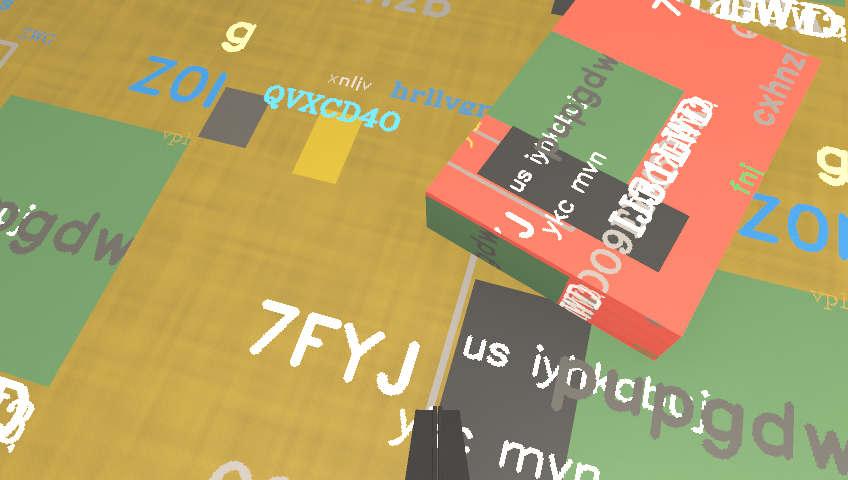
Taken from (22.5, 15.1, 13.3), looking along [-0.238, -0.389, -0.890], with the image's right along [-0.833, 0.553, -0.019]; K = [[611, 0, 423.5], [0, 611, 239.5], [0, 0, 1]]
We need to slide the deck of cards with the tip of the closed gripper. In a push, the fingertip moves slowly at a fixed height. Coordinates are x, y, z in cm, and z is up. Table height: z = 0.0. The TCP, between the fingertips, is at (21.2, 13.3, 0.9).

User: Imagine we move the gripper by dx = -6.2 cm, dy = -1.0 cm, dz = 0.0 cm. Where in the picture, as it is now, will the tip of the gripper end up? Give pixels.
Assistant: (636, 235)

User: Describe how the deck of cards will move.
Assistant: It slides, and turns counterclockwise by about 15° (seen from above).
